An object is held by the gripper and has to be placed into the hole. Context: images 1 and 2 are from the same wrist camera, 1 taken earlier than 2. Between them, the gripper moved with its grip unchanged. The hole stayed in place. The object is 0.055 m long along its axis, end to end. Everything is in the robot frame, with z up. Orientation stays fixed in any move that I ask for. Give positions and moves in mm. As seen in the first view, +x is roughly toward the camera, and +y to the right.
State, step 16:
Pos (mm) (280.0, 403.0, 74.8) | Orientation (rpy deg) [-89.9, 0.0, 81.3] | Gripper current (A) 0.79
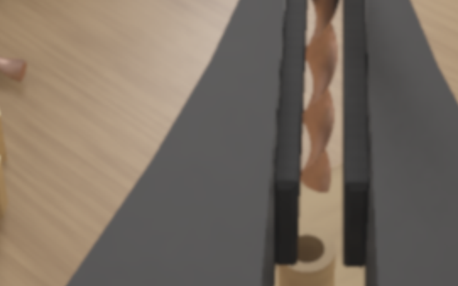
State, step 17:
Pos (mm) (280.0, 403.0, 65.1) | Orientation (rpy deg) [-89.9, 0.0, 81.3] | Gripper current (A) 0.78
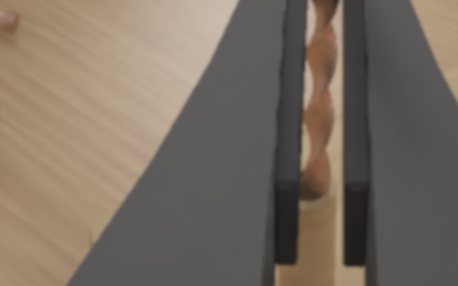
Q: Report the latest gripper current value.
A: 0.78 A
